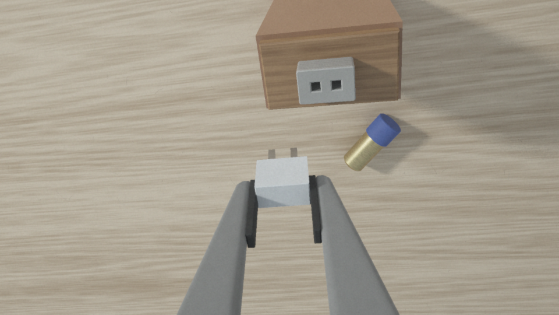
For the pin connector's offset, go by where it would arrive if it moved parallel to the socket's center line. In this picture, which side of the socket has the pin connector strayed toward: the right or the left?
It has strayed toward the left.
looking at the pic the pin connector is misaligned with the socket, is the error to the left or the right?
to the left
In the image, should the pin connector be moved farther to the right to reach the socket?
Yes
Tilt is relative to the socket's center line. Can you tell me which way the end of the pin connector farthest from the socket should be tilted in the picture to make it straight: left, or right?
Left
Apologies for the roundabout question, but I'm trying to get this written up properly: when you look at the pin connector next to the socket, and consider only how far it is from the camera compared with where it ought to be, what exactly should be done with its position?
Move it closer to the camera
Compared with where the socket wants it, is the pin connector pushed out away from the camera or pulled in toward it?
Pushed out
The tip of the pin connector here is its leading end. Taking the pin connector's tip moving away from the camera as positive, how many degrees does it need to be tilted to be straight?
3°
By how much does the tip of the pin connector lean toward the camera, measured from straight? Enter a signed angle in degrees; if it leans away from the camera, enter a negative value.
3°
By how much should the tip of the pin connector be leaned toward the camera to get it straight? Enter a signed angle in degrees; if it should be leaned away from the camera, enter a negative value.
-3°
